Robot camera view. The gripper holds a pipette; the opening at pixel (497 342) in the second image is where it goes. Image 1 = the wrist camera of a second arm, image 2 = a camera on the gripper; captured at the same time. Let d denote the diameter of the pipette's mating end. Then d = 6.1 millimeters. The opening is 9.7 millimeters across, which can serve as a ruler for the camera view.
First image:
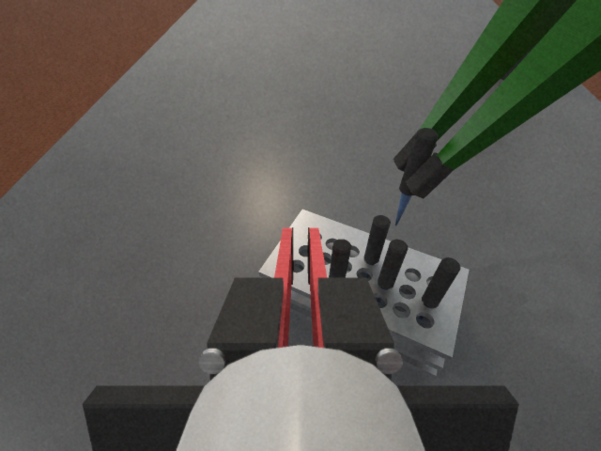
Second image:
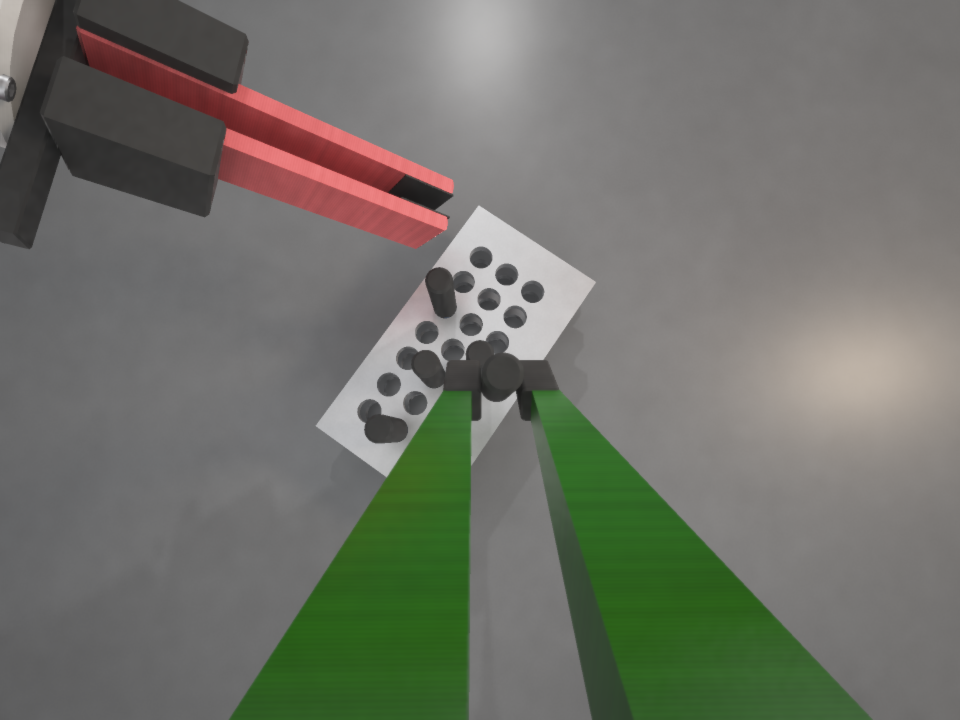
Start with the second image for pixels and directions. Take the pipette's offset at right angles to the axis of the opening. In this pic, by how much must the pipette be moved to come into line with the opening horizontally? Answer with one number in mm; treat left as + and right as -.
-3 mm
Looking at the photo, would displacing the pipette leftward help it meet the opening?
No
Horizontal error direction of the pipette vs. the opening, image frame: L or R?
L
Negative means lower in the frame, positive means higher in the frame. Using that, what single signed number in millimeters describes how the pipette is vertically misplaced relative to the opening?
-23 mm
